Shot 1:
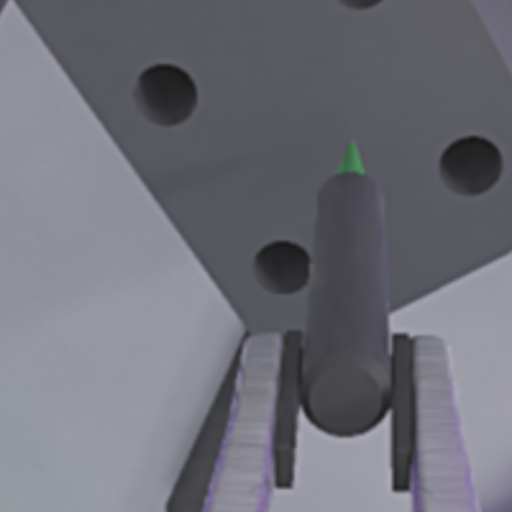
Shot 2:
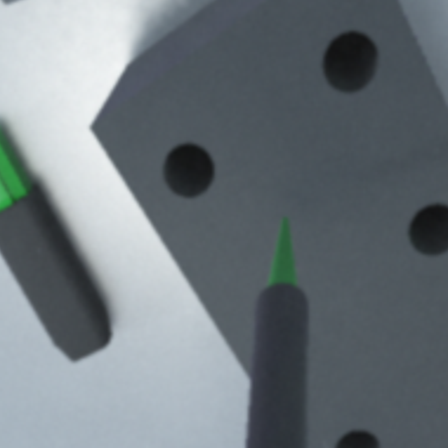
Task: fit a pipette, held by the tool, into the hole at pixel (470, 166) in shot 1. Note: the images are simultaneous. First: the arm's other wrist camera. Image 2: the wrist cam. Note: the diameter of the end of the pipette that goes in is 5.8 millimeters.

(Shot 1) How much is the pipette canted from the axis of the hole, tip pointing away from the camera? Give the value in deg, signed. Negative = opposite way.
9
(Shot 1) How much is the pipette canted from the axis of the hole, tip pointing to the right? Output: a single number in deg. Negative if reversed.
-1
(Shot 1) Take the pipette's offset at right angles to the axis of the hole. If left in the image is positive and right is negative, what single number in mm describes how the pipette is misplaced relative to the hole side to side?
+17 mm
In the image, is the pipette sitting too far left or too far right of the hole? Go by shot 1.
Left
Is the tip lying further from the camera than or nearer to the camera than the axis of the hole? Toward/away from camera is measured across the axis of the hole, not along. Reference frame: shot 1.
Nearer
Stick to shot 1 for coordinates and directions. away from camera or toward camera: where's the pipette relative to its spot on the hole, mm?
toward camera, 8 mm
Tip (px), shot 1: [351, 145]
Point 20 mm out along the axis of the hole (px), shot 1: [477, 226]
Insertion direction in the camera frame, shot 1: [0.09, -0.62, 0.78]
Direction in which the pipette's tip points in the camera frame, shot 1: [0.09, -0.48, 0.87]
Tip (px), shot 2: [285, 219]
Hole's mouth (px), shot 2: [188, 170]
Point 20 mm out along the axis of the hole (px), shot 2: [179, 203]
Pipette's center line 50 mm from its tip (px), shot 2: [279, 376]
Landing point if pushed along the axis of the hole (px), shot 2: [285, 206]
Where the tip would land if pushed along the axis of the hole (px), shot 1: [351, 124]
